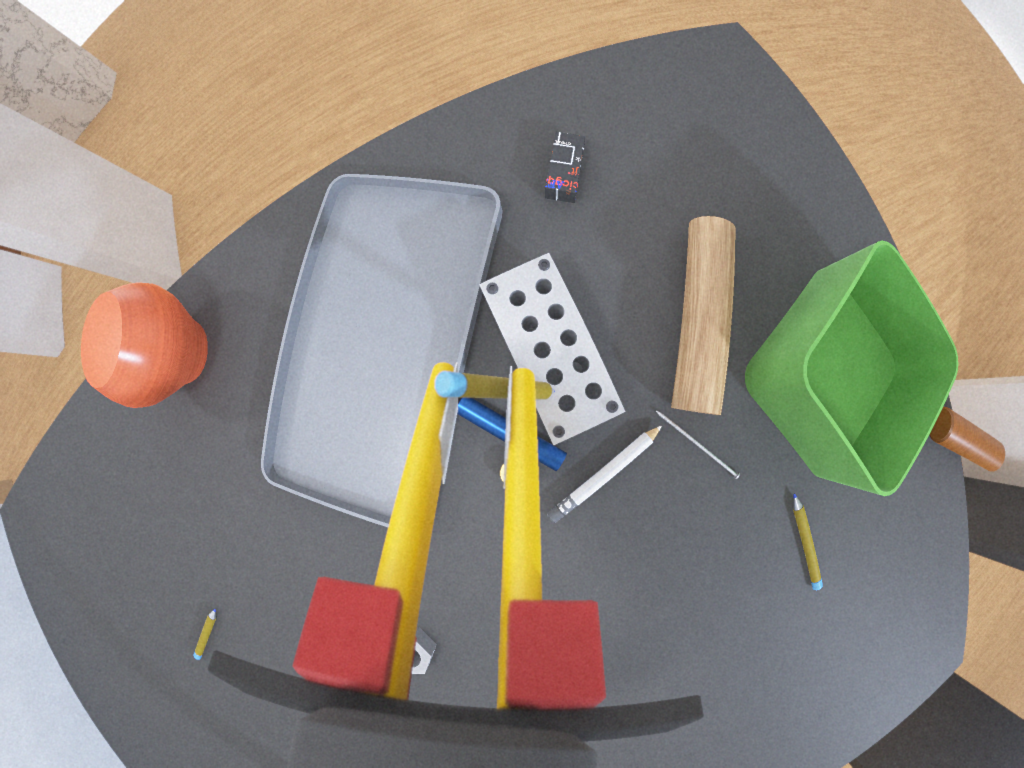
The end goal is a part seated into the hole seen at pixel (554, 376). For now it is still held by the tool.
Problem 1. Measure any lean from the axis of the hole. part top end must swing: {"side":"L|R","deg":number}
{"side":"R","deg":26.4}
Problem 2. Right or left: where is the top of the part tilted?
left
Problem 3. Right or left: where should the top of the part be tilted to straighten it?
right
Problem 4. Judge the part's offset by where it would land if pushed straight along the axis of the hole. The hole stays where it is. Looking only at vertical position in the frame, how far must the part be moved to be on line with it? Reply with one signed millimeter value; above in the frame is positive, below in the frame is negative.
+7.9 mm
